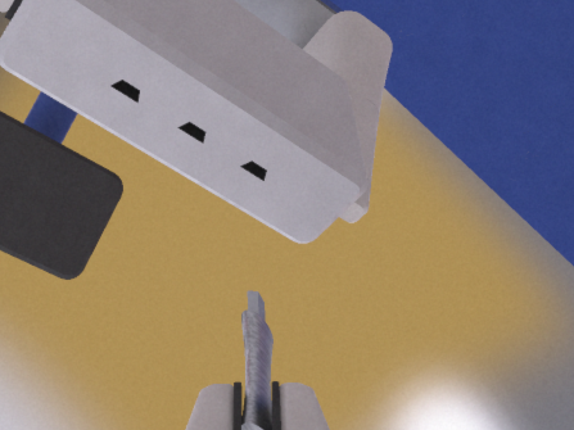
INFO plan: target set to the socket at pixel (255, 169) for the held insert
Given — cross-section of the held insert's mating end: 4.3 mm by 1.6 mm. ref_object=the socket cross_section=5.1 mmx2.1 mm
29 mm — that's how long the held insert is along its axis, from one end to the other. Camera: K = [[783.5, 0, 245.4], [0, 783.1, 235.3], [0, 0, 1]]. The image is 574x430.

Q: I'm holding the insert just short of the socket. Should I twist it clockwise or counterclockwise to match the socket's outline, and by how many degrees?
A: Counterclockwise, 30.2 degrees.

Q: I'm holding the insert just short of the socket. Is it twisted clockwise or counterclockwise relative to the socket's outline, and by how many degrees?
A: Clockwise, 30.2 degrees.

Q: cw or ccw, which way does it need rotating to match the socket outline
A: ccw

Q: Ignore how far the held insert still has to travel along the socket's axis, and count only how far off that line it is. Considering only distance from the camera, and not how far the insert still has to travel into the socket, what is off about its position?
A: It is too far from the camera

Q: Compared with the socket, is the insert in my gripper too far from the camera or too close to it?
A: It's too far from the camera.
